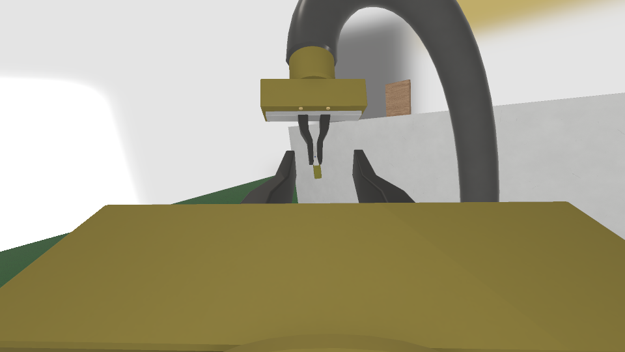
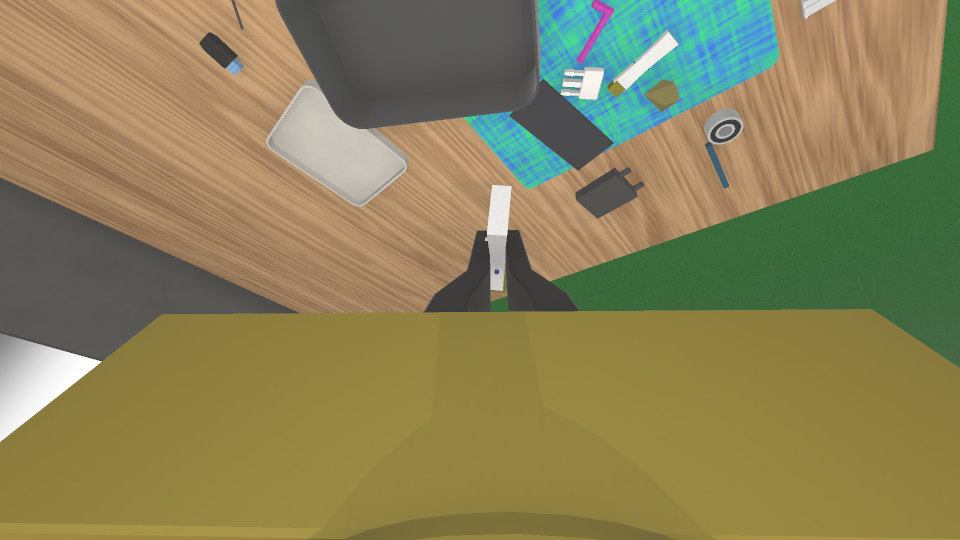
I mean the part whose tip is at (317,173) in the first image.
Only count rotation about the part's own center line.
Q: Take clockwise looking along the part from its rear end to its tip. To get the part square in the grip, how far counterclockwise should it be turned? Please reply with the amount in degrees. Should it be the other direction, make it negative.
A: 6
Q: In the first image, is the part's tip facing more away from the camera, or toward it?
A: toward
